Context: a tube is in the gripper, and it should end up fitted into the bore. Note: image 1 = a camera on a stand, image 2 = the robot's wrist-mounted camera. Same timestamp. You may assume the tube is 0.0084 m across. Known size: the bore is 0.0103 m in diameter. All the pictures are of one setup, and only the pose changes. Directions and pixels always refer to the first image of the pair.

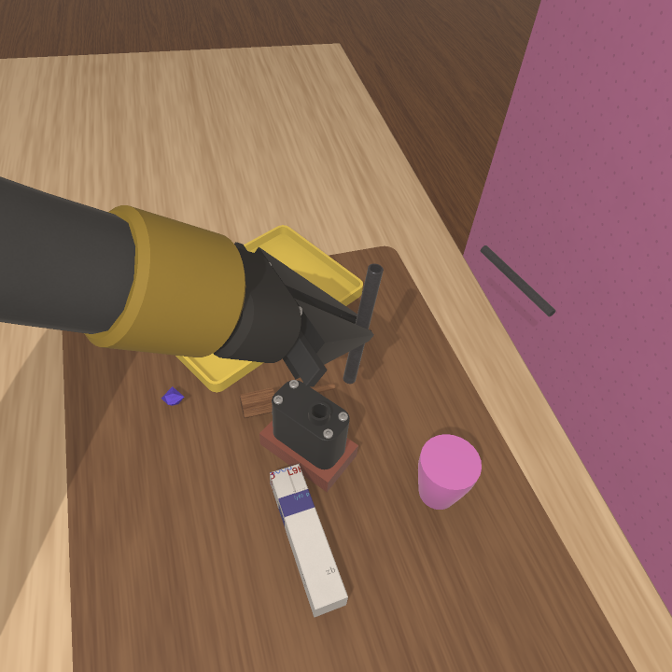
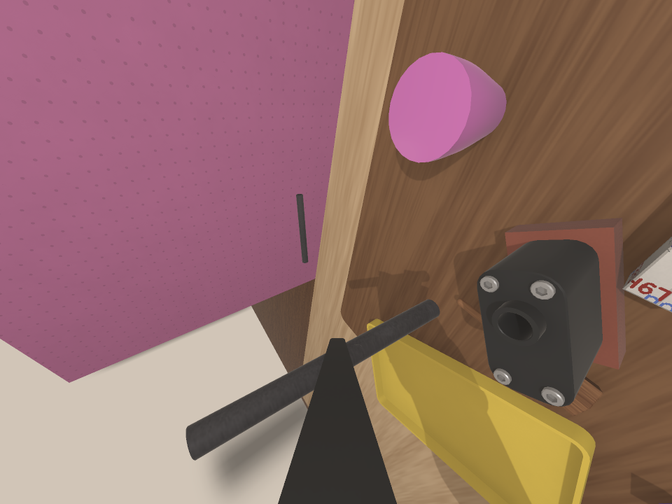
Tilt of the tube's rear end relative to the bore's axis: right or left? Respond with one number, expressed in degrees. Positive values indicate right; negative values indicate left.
4

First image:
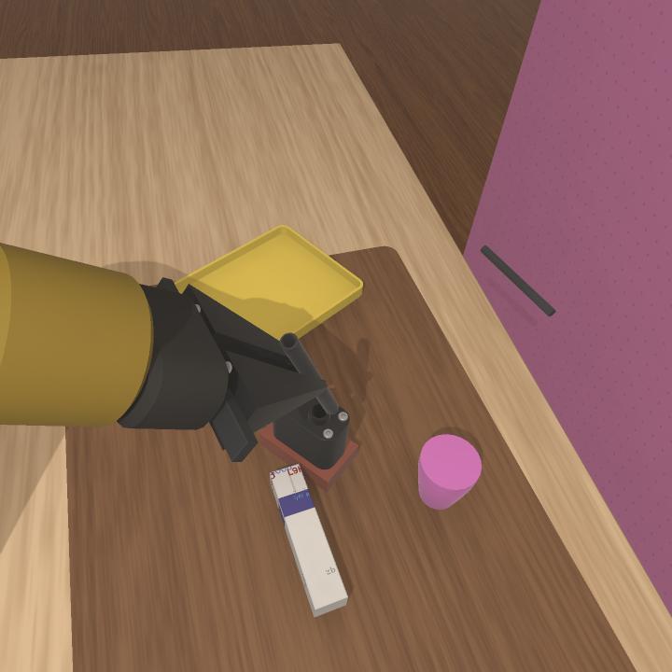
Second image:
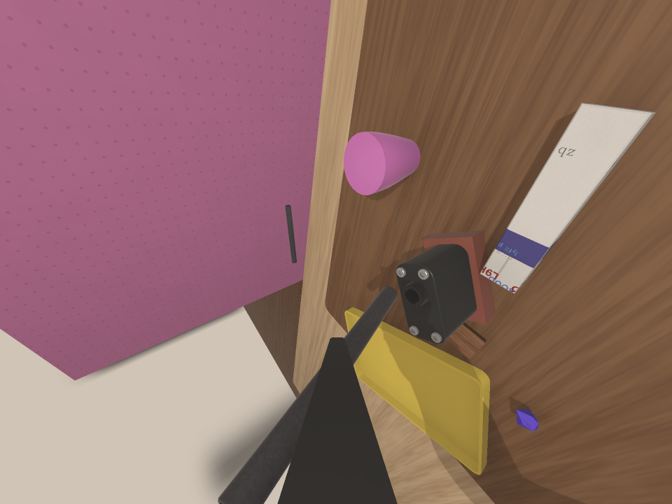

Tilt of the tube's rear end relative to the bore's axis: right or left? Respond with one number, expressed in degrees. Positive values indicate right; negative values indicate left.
-14
